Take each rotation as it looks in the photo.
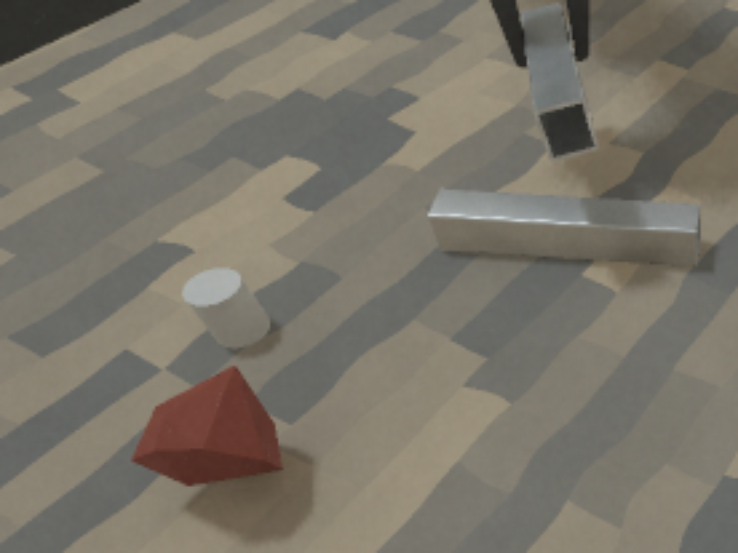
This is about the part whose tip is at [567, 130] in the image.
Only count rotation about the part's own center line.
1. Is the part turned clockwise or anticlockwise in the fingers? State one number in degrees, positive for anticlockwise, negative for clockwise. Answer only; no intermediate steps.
7
